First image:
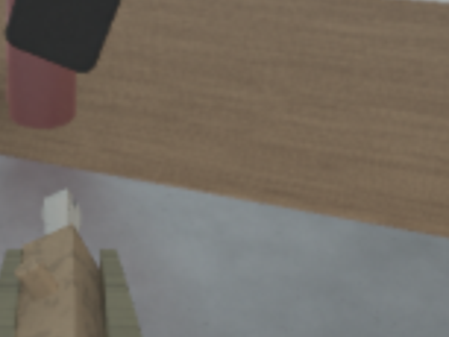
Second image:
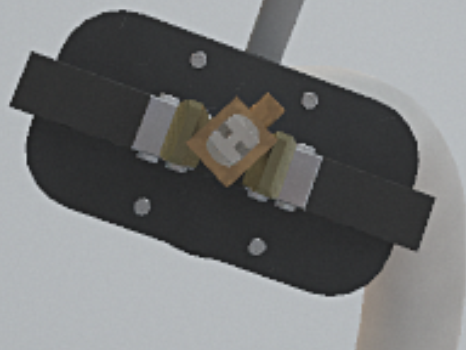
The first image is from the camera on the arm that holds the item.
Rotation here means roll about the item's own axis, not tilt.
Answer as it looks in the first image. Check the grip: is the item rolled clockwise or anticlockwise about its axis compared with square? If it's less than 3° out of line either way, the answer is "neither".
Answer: Anticlockwise
